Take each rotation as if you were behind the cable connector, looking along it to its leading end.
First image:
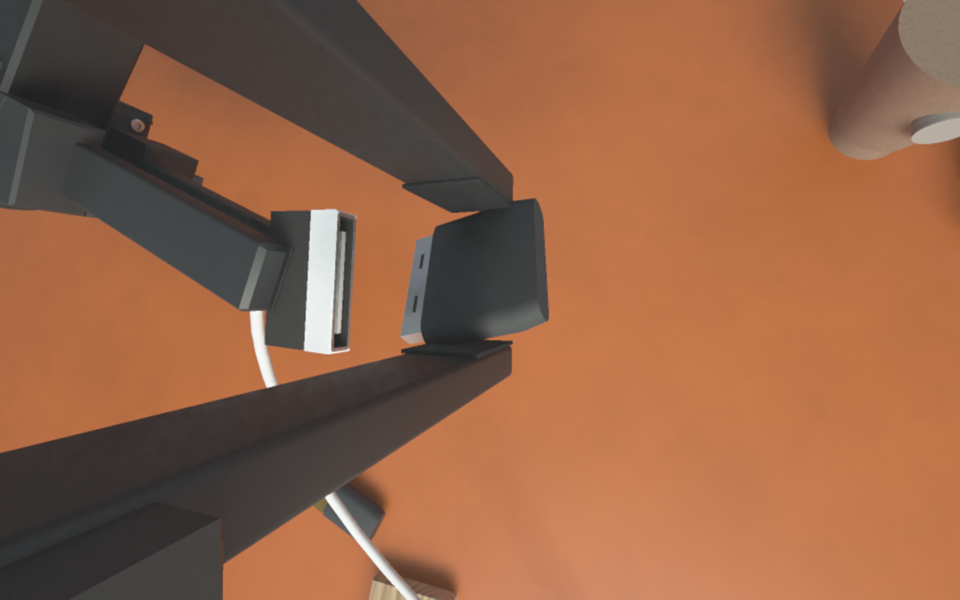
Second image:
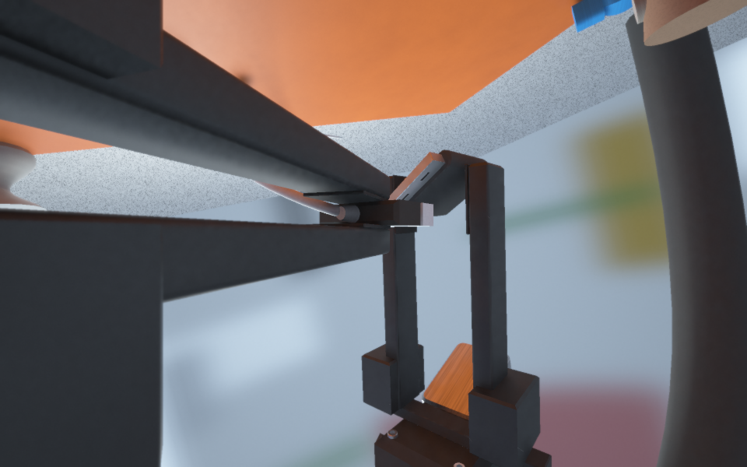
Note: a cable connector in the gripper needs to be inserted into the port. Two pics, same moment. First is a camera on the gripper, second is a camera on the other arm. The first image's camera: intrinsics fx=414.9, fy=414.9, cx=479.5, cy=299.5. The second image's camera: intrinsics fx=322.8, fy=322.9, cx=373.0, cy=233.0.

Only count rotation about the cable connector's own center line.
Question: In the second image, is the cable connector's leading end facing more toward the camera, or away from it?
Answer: toward
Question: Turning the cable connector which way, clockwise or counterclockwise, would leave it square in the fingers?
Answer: counterclockwise
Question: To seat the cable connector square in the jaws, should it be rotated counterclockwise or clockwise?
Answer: counterclockwise
